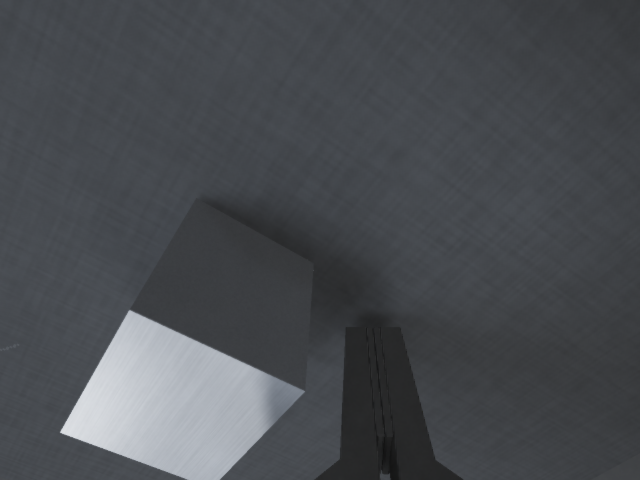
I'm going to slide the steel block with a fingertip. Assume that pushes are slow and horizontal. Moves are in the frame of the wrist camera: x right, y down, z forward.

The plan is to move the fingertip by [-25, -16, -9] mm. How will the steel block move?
It slides, and turns counterclockwise by about 30° (seen from above).
